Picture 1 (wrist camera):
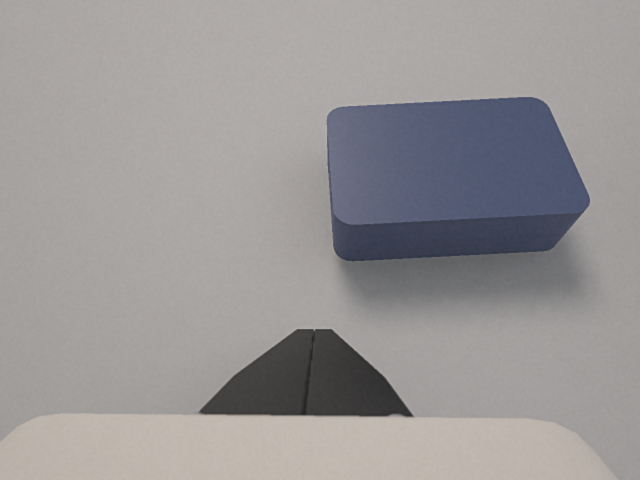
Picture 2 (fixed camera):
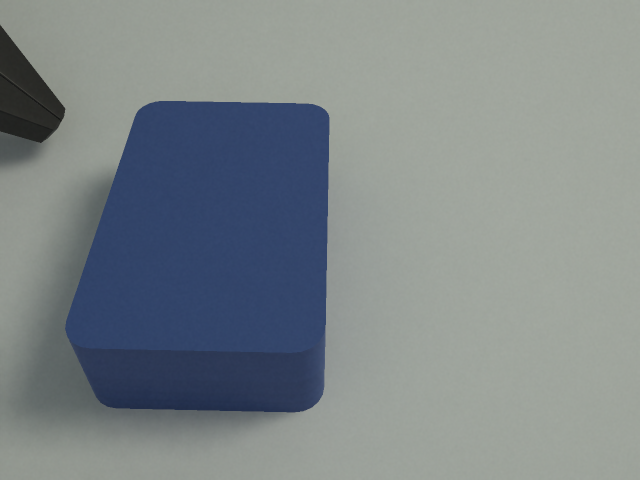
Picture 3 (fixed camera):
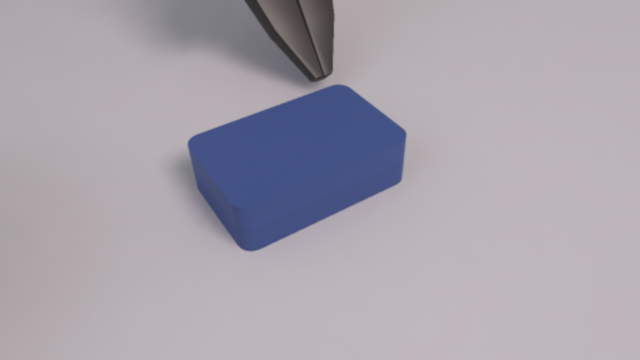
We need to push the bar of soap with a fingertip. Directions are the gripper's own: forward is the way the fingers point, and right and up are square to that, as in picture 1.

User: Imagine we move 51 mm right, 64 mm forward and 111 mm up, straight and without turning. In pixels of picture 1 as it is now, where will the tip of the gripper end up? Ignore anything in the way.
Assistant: (440, 27)

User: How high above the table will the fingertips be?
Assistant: 39 mm

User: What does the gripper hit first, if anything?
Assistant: The bar of soap
